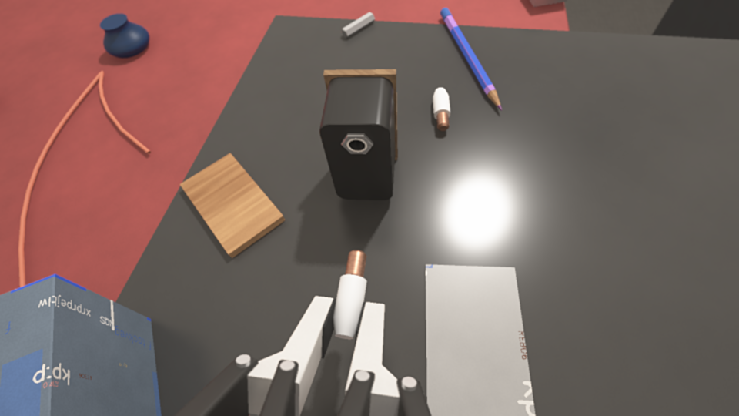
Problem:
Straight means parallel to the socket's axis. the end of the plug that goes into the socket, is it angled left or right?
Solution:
right
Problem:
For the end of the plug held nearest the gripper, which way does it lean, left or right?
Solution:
left
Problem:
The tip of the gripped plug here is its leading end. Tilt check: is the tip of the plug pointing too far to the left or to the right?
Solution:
right
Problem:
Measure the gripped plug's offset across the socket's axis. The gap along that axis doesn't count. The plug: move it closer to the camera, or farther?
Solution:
Closer
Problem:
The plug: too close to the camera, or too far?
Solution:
Too far
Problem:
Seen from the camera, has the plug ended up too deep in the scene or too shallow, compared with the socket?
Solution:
Too deep
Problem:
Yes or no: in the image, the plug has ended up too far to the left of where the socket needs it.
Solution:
No
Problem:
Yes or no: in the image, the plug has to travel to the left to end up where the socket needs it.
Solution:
Yes
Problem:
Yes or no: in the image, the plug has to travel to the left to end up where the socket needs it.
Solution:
Yes
